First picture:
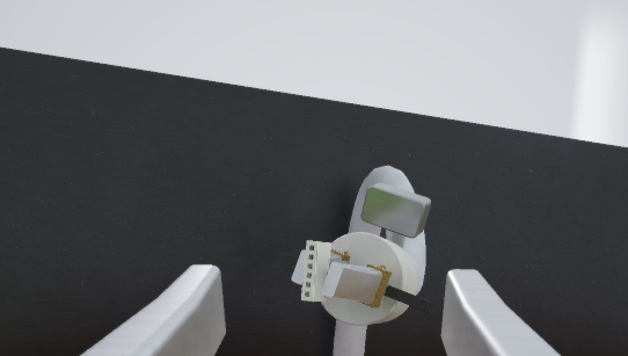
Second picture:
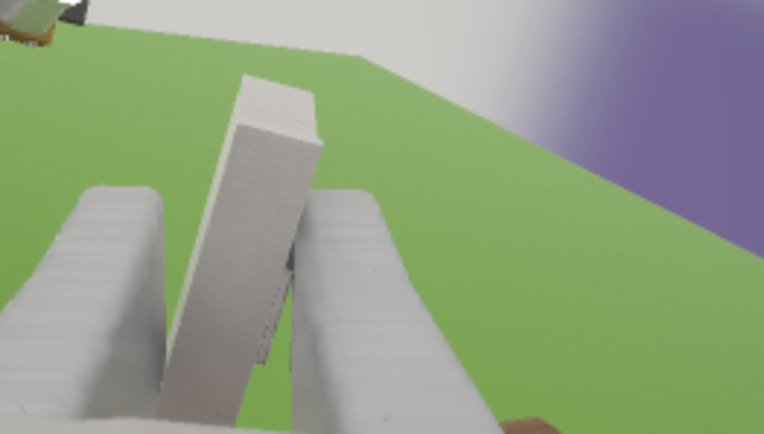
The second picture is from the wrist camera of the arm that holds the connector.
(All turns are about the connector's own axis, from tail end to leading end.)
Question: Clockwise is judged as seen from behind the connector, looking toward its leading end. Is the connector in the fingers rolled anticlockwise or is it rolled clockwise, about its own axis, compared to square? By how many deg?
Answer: clockwise, 15°
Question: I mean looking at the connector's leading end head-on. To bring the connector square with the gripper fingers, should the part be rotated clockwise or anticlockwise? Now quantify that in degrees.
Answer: clockwise, 15°
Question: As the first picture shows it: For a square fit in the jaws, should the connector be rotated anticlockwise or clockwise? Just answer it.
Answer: clockwise
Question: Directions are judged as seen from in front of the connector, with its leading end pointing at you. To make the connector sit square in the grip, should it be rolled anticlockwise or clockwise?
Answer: clockwise
